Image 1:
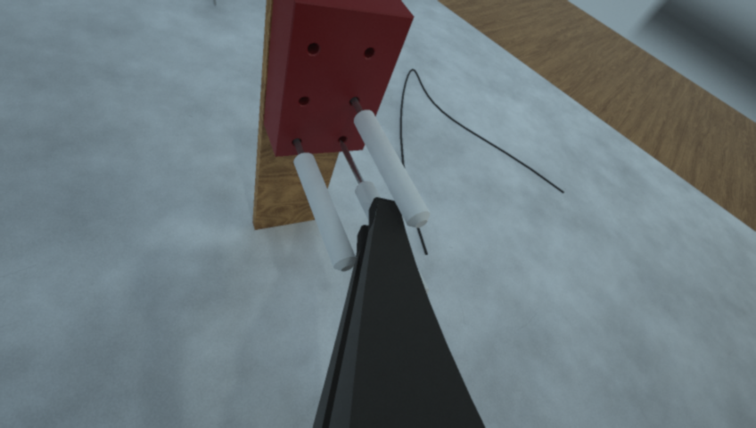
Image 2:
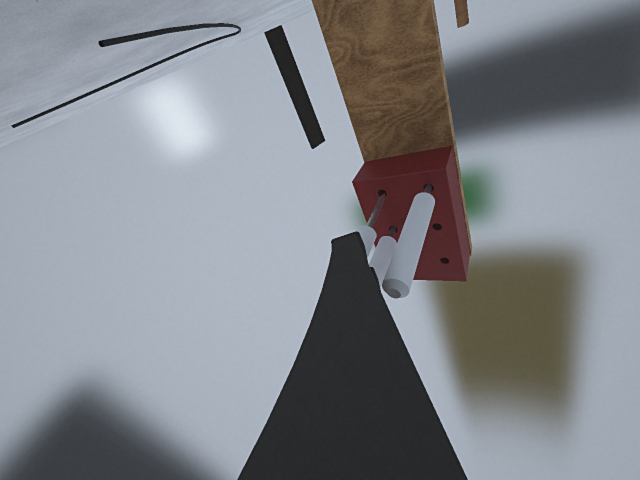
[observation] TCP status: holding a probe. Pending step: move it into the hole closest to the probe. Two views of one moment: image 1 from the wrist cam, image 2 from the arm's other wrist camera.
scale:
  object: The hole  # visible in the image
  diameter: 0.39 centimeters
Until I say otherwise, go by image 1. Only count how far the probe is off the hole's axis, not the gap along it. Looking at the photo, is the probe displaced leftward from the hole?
Yes

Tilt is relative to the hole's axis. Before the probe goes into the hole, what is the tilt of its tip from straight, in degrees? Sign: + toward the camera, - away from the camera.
-2°

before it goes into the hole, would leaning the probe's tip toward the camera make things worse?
no
